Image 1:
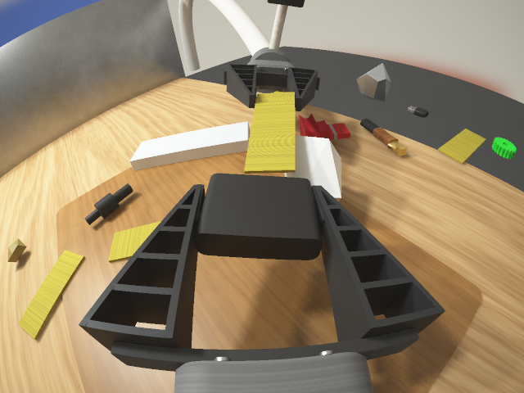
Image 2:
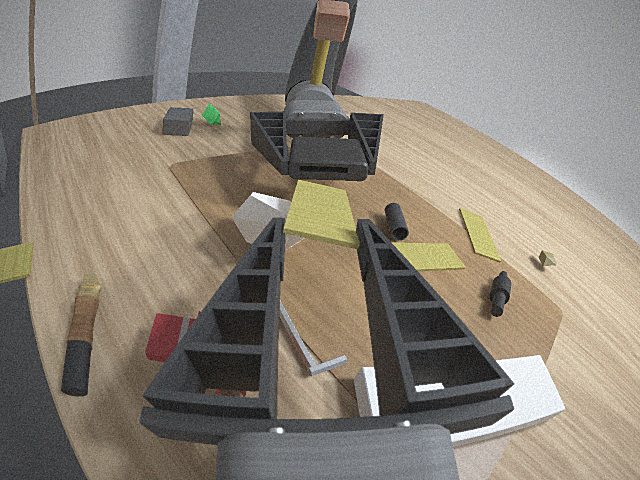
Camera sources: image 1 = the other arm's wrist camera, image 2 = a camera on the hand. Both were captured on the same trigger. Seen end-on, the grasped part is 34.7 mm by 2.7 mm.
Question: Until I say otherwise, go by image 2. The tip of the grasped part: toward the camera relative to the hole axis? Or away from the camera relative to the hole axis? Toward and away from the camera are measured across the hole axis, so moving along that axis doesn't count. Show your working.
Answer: Image 2: tip at (321, 186), hole at (323, 169)
Image 1: tip at (269, 171), hole at (267, 183)
Let g be the gap along the axis, d the offset away from image 2's camera, and s the offset to the right in image 2
s ≈ -2.4 mm
In image 2 it looks 12.2 mm out along the axis: 0.46 g + 0.89 d + 0.01 s = 12.2
In image 1 it looks 7.7 mm out along the axis: 0.61 g - 0.78 d + 0.16 s = 7.7
Solving: g = 18.6 mm, d = 4.1 mm
Final answer: Away
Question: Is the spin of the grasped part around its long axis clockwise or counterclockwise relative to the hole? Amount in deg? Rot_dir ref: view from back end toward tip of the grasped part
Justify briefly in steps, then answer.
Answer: Across its tip, its midline runs from (298, 181) to (345, 192)
Matched to the hole, that would run from (297, 185) to (345, 187)
So it's rolled about 10° clockwise
Final answer: 10° clockwise
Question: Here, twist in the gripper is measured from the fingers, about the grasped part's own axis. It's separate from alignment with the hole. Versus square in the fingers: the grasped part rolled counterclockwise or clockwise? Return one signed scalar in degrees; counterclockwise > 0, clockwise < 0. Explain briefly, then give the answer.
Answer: Across its tip, its midline runs from (298, 181) to (345, 192)
Square in the fingers, that would run from (297, 185) to (345, 187)
So it's rolled about 11° clockwise
Final answer: -11
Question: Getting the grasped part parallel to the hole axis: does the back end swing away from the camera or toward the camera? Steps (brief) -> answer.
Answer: If it were straight, the grasped part would be seen about 30° from end-on
It's seen about 14° from end-on
Its back end leans 30 - 14 = 16° toward the camera, so its tip points away from the camera
Final answer: Away
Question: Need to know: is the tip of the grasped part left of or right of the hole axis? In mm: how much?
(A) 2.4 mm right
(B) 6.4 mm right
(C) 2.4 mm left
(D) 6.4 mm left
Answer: C
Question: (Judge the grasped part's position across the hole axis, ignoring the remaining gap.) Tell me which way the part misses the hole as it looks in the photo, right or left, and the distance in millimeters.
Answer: Left, 2.4 millimeters
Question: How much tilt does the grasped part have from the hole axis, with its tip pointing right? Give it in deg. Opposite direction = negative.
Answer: +1
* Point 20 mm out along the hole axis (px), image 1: (267, 165)
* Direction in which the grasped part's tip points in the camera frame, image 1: [-0.08, 0.82, -0.56]
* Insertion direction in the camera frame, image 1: [-0.02, 0.65, -0.76]
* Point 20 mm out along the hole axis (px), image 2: (324, 182)
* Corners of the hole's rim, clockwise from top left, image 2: (299, 165), (348, 167), (347, 173), (299, 171)
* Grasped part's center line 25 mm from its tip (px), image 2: (321, 196)
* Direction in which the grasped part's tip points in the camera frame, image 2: [0.01, -0.40, 0.92]
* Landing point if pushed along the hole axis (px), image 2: (320, 174)
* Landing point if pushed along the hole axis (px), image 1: (269, 189)
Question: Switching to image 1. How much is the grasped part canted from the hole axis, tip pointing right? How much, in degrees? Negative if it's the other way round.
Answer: -4
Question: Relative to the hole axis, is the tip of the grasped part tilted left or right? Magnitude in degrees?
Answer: 4° left
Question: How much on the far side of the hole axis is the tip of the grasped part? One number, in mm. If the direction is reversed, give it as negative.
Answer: +4.6
